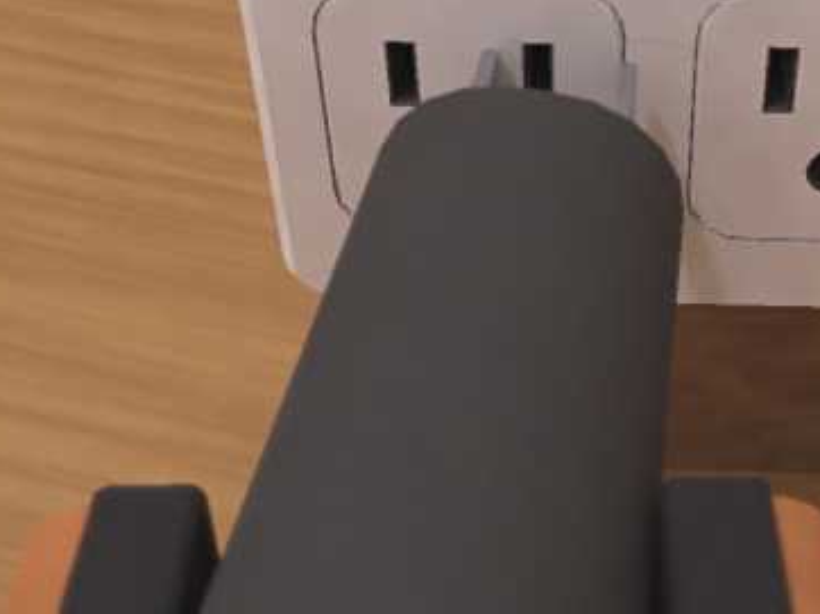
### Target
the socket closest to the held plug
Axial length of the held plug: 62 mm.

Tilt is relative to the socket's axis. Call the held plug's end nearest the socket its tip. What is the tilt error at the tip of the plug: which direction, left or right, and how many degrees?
Right, 6°

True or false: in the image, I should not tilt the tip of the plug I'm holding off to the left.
False

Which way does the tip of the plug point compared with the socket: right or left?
Right

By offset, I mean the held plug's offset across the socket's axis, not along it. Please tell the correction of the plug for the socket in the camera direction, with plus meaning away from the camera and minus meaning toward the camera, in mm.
+1.1 mm

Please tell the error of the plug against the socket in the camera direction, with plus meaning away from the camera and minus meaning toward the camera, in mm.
-1.1 mm

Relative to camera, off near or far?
Near

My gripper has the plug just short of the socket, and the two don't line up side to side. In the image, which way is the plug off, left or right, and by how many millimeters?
Right, 8.2 mm
